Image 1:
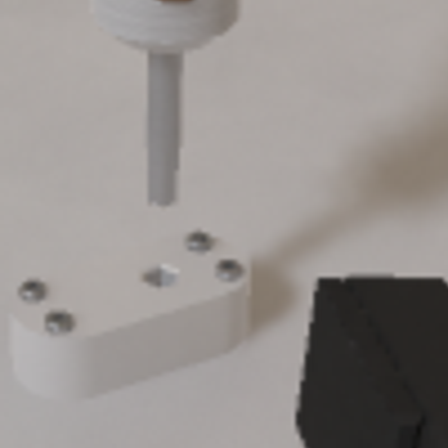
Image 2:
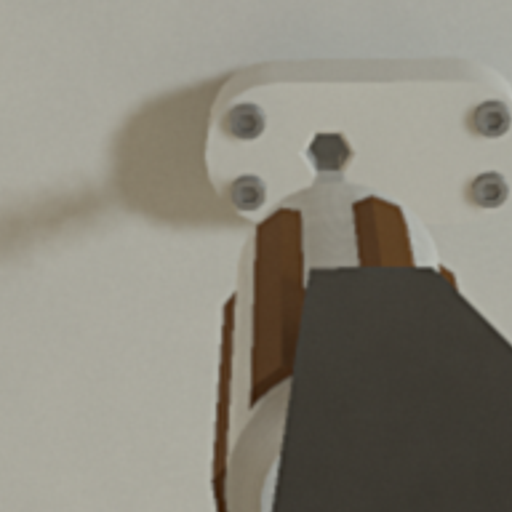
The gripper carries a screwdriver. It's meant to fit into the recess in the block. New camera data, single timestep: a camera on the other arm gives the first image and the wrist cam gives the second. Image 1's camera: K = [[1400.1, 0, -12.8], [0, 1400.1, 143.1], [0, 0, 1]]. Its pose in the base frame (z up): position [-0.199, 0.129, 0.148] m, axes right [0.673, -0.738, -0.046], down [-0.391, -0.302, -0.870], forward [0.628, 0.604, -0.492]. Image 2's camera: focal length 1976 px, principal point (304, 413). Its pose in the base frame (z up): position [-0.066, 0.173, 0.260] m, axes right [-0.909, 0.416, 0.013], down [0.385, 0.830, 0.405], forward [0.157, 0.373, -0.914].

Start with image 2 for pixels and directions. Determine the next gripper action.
It's lined up and straight, so guide it straight in.
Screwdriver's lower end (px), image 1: (162, 199)
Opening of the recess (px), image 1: (160, 275)
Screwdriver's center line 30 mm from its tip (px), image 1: (165, 31)
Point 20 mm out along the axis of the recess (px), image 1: (162, 172)
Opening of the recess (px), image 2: (327, 154)
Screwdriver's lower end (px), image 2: (330, 188)
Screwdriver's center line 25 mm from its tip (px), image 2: (336, 255)
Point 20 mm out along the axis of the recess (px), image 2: (331, 201)
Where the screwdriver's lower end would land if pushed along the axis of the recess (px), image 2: (327, 153)
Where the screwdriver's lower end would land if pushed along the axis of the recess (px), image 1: (161, 275)
